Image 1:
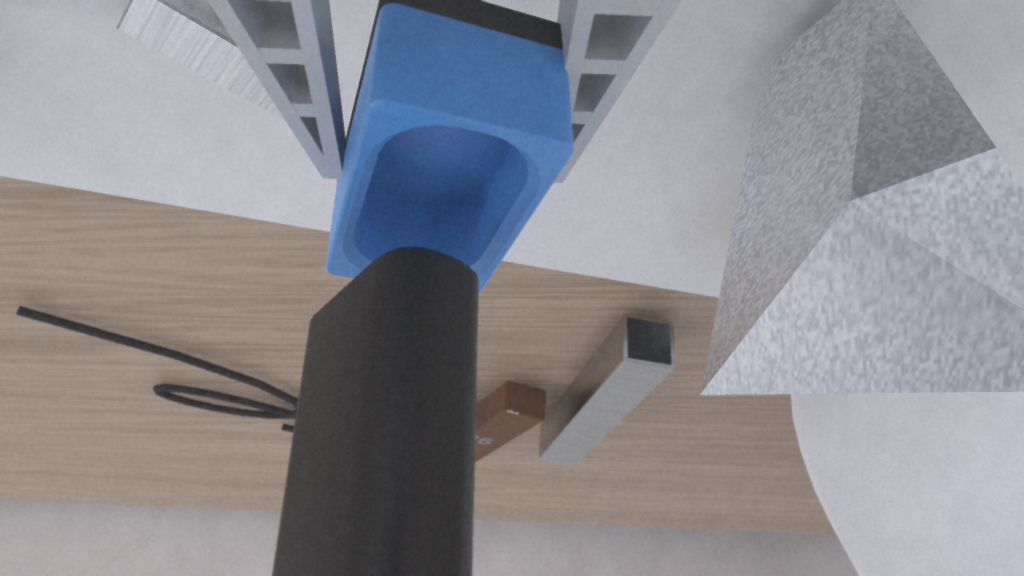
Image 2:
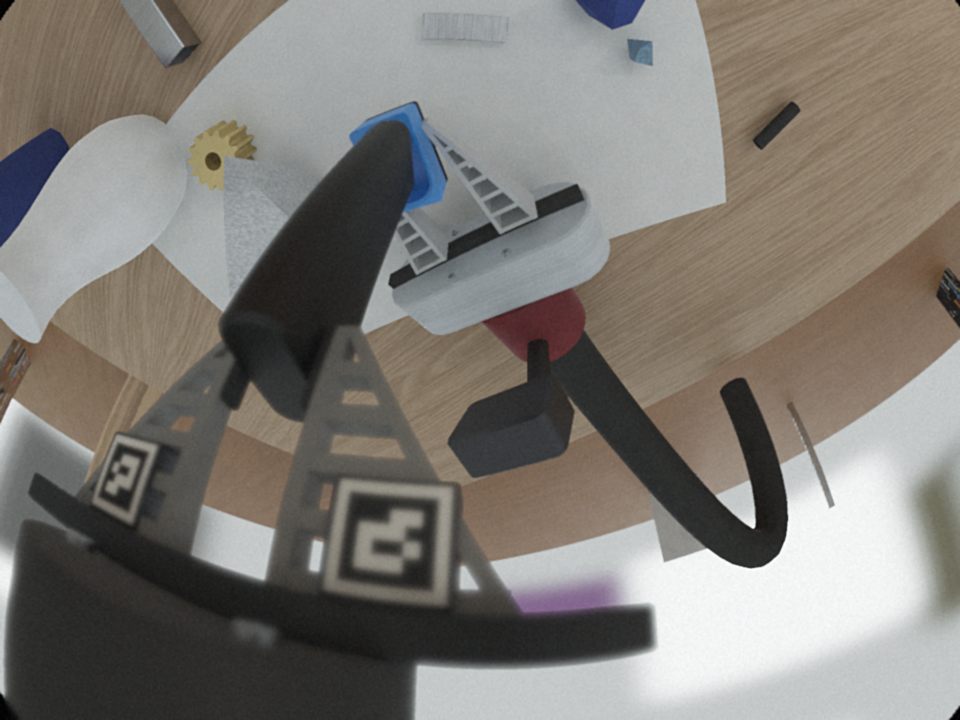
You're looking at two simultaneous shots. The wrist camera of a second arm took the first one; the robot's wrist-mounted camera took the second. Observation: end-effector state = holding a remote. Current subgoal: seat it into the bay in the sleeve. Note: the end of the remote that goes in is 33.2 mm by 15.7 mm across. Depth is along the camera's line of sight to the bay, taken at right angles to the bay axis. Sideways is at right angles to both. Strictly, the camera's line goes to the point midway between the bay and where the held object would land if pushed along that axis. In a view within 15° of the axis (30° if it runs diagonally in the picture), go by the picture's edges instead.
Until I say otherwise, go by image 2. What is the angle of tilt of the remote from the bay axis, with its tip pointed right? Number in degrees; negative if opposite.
0

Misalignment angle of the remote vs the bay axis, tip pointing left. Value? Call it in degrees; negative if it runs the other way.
0

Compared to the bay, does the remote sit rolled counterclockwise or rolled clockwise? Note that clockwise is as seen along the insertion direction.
Clockwise

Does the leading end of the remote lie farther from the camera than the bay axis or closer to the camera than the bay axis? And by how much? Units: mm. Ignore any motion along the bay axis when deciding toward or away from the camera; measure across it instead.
Closer, 7.9 mm

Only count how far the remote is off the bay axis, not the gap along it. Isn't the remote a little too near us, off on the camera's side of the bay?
Yes
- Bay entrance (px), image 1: (434, 219)
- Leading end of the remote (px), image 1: (390, 297)
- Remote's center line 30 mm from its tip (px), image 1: (372, 497)
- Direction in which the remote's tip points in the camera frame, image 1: [0.00, -0.87, 0.49]
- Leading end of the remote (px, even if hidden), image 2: (393, 158)
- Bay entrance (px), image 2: (396, 167)
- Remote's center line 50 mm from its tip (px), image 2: (355, 219)
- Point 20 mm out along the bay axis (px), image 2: (384, 185)
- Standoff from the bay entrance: 10.7 mm
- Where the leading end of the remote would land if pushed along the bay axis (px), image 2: (399, 149)
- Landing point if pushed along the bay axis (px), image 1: (395, 238)
